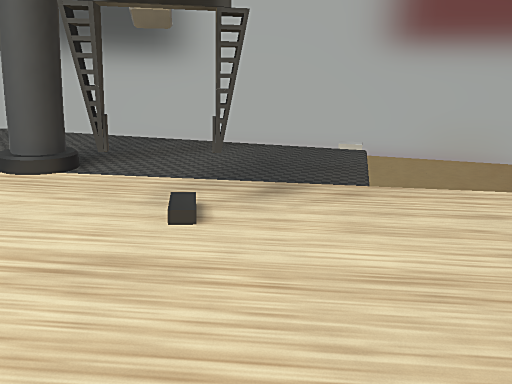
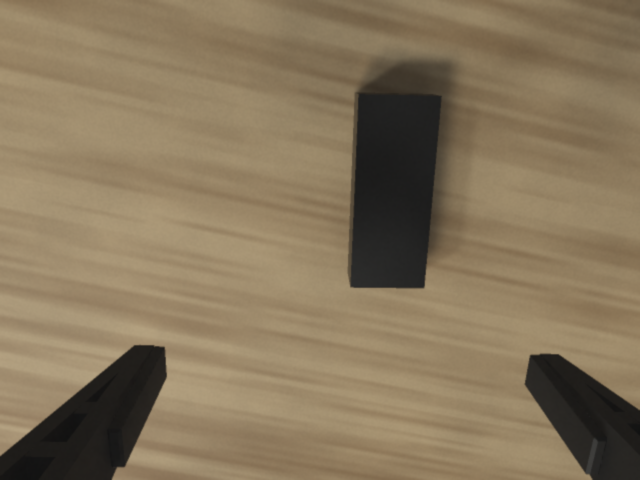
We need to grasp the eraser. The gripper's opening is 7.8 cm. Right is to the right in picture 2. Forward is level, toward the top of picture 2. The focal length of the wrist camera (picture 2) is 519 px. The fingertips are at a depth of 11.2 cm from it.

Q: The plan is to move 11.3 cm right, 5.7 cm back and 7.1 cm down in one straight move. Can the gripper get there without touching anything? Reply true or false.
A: false

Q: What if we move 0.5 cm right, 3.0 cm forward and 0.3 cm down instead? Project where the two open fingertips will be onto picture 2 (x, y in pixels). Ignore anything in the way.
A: [179, 225] and [560, 236]

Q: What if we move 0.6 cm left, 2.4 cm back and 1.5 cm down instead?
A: [168, 412] and [471, 417]

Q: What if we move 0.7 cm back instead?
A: [169, 390] and [522, 397]

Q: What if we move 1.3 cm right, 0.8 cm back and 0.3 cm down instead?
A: [230, 385] and [570, 392]

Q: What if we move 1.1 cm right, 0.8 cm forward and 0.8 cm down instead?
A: [222, 311] and [564, 319]
